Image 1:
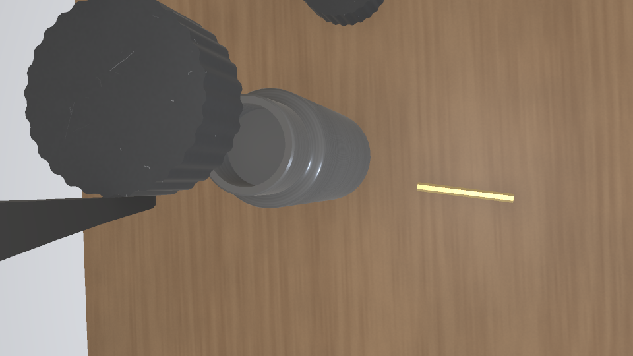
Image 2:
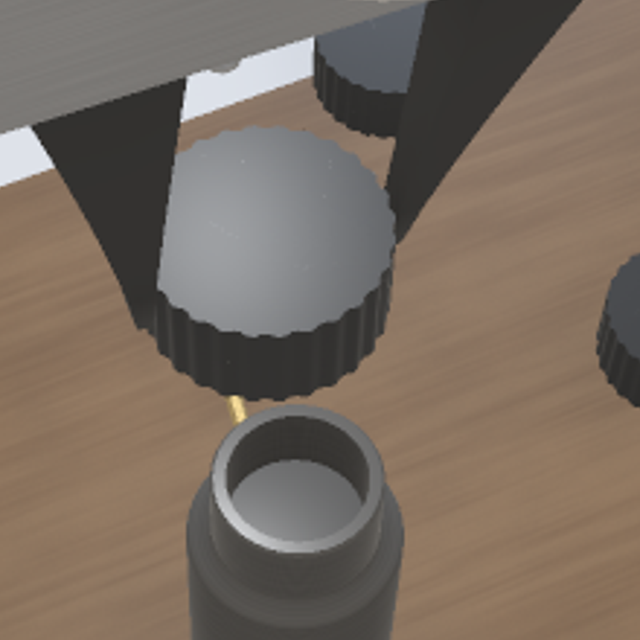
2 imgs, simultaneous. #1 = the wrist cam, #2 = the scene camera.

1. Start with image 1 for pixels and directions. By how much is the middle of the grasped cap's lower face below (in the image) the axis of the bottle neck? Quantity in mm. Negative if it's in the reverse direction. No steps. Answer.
-5.9
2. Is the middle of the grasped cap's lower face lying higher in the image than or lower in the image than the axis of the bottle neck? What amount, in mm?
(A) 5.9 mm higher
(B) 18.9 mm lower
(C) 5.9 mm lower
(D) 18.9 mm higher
A
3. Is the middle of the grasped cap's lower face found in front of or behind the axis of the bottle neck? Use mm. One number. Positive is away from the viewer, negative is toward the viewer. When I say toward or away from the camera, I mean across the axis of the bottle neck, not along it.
-1.9
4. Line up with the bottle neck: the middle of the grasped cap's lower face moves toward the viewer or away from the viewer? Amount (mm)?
1.9 mm away
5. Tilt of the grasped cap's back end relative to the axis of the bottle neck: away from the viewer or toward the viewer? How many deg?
1° toward
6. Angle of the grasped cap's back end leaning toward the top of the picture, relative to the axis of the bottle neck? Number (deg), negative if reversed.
0
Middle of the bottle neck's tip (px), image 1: (245, 144)
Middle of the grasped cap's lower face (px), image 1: (159, 105)
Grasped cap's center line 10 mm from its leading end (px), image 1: (133, 99)
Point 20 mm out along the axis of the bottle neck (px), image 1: (216, 141)
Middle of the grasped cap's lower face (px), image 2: (265, 296)
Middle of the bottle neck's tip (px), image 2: (297, 478)
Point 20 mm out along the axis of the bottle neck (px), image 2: (300, 419)
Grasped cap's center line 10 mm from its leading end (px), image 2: (265, 258)
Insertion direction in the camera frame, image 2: [-0.02, 0.46, 0.89]
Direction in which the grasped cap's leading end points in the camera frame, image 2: [-0.01, 0.47, 0.88]
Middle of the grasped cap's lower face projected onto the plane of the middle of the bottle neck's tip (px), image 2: (262, 474)
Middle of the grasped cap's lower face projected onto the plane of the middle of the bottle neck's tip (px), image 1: (254, 126)
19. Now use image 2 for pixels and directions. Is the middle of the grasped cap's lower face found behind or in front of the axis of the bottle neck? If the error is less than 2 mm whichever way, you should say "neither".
neither
